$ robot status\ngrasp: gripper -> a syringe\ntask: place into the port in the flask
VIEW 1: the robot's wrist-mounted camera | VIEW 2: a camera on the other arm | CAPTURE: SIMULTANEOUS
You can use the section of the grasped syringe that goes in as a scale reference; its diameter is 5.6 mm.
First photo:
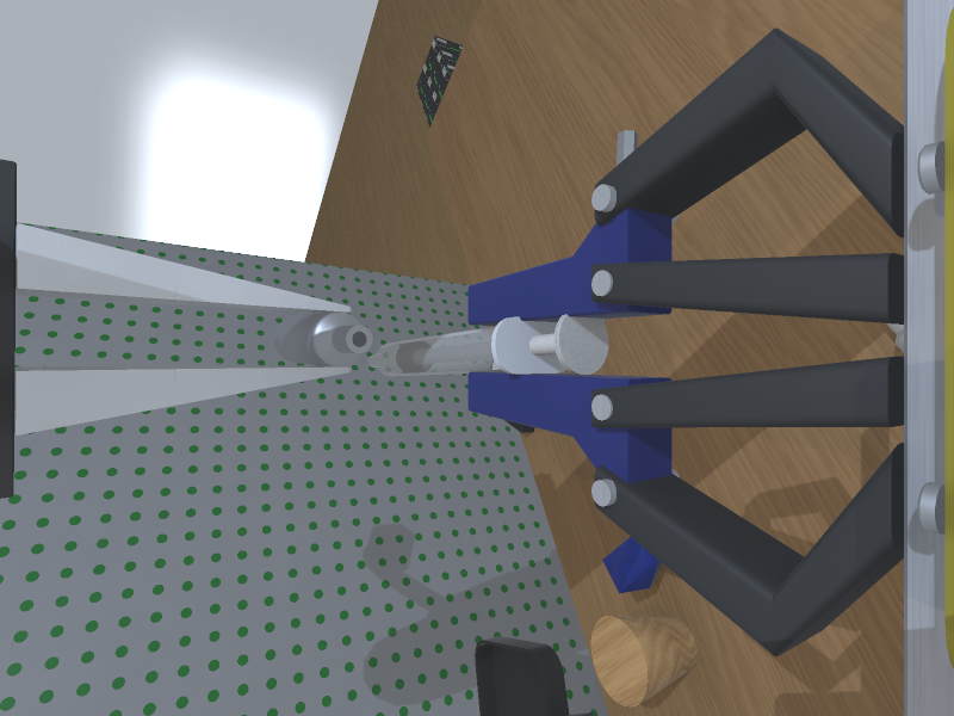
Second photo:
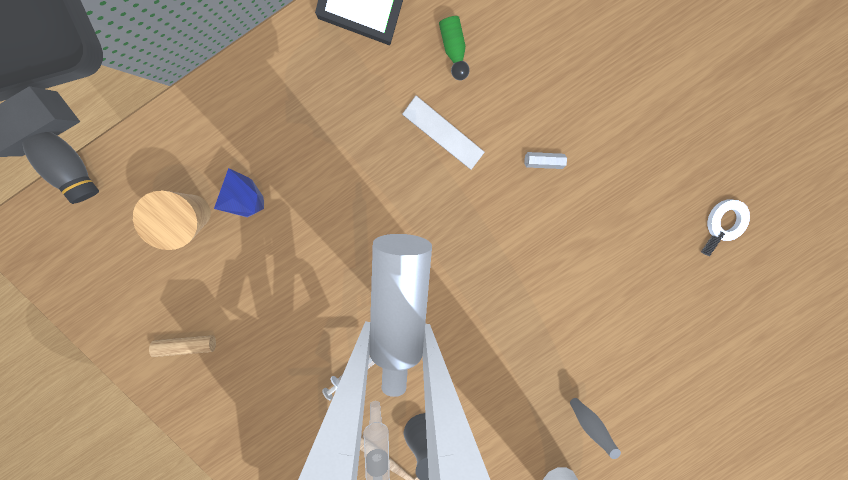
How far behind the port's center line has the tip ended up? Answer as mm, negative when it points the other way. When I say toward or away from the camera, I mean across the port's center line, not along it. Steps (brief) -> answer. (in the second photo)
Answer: The second photo: tip at [375, 404], port at [393, 387]
The first photo: tip at [373, 361], port at [359, 339]
Let g be the gap along the axis, d the offset away from the second photo's camera, and s the offset to the right in the second photo
s ≈ -8.0 mm
In the second photo it looks 7.1 mm out along the axis: 0.76 g - 0.65 d - 0.02 s = 7.1
In the first photo it looks 5.0 mm out along the axis: 0.42 g + 0.91 d + 0.03 s = 5.0
Solving: g = 10.1 mm, d = 1.1 mm
Final answer: 1.1

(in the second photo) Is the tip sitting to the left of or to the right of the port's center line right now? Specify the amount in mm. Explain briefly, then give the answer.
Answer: Tip at [375, 404], port at [393, 387]
Gap along the axis ≈ 10.1 mm
Pushed straight in, it lands at [375, 385]
Its miss has a component of 18.3 px to the left
Scale that way ≈ 2.29 px/mm
Offset = 18.3 / 2.29 = 8.0 mm
Final answer: 8.0 mm left

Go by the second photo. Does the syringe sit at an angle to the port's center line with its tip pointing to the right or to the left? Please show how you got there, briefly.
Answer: Tip at [375, 404]
30 mm back along its center line: [377, 457]
If it were straight, that would be at [372, 454]
The difference has a component of 4.3 px to the right
At about 2.13 px/mm, that's 4.3 / 2.13 = 2.0 mm
Its back end leans asin(2.0 / 30) = 4° that way, so its tip points to the left
Final answer: Left

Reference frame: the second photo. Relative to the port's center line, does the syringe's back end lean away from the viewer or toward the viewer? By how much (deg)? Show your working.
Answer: Tip at [375, 404]
30 mm back along its center line: [377, 457]
If it were straight, that would be at [372, 454]
The difference has a component of 3.4 px toward the viewer
At about 1.81 px/mm, that's 3.4 / 1.81 = 1.9 mm
Its back end leans asin(1.9 / 30) = 4° that way, so its tip points away from the viewer
Final answer: 4° toward
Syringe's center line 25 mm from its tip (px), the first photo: [403, 358]
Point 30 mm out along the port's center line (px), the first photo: [398, 339]
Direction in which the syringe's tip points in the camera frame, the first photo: [-0.55, 0.05, 0.83]
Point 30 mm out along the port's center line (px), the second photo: [390, 439]
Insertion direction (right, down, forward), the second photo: [0.07, -0.93, -0.35]
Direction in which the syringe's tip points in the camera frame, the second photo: [0.00, -0.96, -0.30]
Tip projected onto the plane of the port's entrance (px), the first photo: [361, 360]
